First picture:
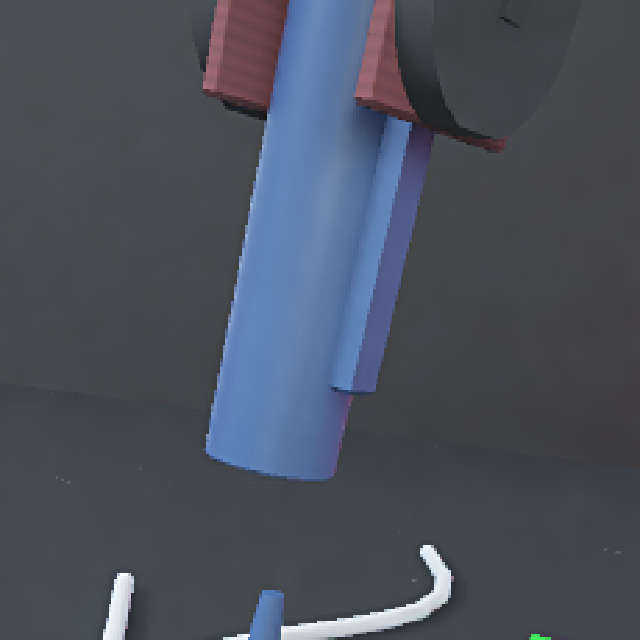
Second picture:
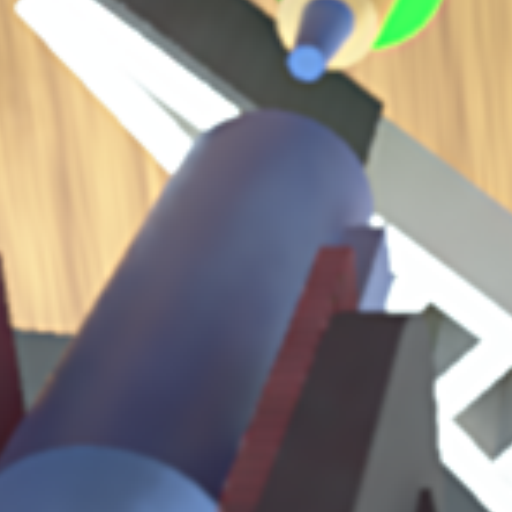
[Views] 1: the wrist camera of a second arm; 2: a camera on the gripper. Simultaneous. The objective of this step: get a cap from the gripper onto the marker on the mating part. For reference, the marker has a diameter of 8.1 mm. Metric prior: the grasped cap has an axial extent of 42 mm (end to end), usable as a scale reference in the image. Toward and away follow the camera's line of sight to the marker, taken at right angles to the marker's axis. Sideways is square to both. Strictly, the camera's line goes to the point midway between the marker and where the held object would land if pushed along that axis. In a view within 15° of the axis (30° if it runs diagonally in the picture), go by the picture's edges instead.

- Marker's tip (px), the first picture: [272, 593]
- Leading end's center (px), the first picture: [268, 464]
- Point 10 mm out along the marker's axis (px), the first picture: [290, 499]
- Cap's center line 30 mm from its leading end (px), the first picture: [338, 130]
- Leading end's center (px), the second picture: [273, 202]
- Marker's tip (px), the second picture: [306, 63]
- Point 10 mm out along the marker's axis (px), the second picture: [279, 118]
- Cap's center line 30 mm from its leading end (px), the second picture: [165, 436]
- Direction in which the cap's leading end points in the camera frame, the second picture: [0.00, -0.40, 0.92]
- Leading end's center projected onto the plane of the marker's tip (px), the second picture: [311, 119]
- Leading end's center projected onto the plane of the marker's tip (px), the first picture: [245, 598]
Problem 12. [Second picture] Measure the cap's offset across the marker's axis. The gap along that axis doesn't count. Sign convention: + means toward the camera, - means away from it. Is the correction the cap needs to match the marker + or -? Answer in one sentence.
The correction is +.
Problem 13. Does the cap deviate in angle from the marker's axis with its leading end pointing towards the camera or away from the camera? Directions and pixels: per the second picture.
Away
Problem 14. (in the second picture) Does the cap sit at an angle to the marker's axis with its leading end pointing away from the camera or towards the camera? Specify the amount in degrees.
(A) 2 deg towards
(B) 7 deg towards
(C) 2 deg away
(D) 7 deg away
C
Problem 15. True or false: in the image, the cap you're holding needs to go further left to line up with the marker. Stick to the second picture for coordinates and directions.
True
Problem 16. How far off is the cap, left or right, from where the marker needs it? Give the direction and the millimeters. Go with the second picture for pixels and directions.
2 mm right
